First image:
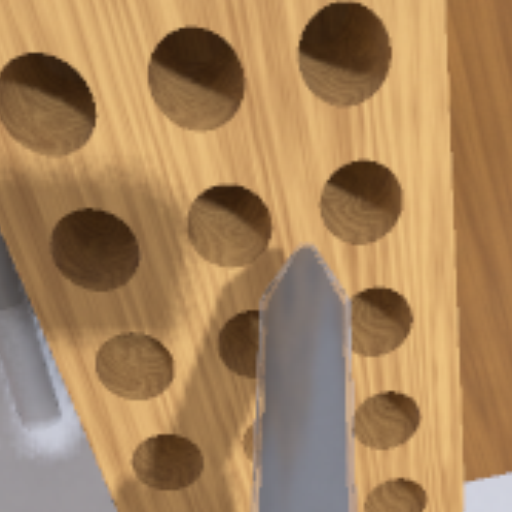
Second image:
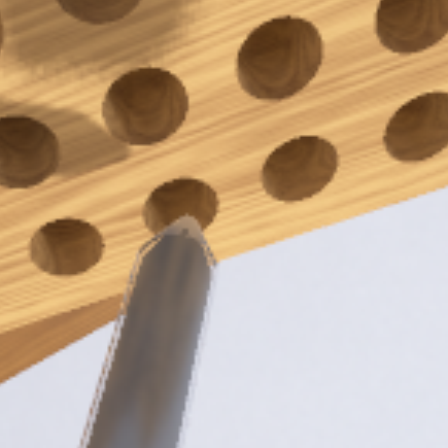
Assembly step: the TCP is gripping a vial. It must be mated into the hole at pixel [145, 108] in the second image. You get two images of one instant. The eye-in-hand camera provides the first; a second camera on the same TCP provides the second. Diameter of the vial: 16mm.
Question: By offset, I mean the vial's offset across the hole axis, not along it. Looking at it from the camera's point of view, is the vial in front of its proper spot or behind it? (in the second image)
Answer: behind

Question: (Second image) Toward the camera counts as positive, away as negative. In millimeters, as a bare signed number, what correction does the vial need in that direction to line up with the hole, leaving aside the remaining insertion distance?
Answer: 13.8

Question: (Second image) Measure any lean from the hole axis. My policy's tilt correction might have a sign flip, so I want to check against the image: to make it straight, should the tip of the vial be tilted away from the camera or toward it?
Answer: The tip should be tilted toward the camera.

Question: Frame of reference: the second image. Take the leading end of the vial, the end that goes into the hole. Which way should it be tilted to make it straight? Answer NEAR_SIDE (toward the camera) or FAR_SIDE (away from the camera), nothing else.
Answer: NEAR_SIDE

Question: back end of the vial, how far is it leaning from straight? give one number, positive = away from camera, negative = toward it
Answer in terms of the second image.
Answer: -8.5°

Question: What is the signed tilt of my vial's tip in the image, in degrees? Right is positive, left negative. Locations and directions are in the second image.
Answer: 17.2°

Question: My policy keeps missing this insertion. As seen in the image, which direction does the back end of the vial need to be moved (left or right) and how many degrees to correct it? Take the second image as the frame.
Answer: Right, 17.2 degrees

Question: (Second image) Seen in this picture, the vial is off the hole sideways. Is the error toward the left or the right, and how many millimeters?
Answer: Toward the right, 2.3 mm

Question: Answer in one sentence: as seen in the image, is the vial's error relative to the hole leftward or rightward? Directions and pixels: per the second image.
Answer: Its error is rightward.

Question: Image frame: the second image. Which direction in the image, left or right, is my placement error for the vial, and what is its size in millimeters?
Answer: Right, 2.3 mm
